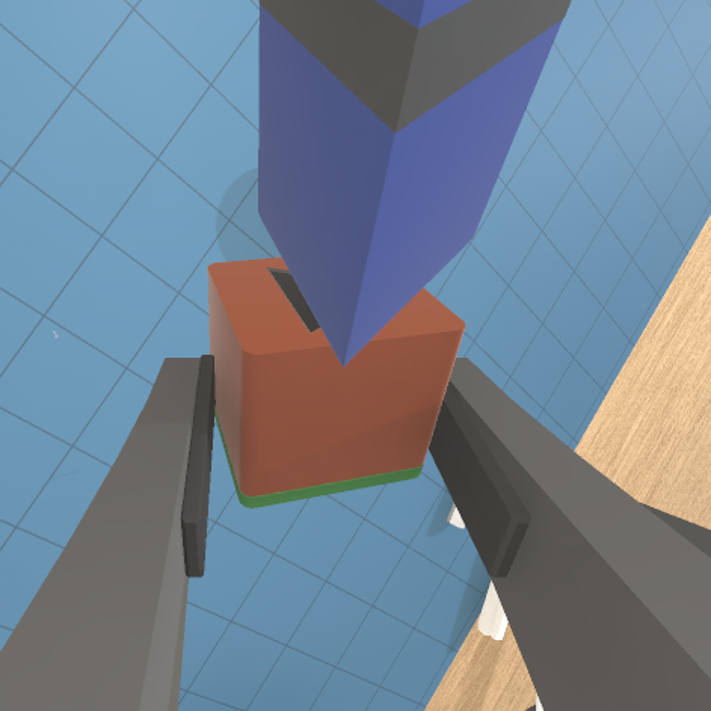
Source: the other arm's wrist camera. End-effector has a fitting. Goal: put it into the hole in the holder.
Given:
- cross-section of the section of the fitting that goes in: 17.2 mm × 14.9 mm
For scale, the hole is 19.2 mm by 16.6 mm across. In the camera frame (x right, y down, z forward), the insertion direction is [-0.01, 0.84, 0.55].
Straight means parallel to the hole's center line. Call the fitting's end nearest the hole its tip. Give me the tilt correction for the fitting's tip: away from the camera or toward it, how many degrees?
Toward the camera, 17°

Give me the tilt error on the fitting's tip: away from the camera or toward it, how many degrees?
Away from the camera, 17°

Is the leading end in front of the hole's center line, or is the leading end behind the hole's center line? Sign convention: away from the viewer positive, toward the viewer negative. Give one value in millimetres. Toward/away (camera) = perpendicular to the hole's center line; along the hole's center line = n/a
-31

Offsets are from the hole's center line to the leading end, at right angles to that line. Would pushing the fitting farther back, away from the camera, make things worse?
No

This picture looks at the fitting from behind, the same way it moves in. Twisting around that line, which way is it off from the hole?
Counterclockwise.

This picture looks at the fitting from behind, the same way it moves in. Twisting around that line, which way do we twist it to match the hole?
Clockwise.

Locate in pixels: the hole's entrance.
(324, 292)

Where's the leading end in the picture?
(355, 271)

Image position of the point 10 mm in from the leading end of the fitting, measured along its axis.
(380, 146)

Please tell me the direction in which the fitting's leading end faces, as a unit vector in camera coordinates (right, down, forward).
[0.02, 0.65, 0.76]

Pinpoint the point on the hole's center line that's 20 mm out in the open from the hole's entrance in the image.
(341, 149)

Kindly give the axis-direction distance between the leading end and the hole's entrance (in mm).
17

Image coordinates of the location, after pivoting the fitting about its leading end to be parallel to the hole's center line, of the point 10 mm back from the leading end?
(376, 130)

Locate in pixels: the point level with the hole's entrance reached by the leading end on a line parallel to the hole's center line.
(329, 439)
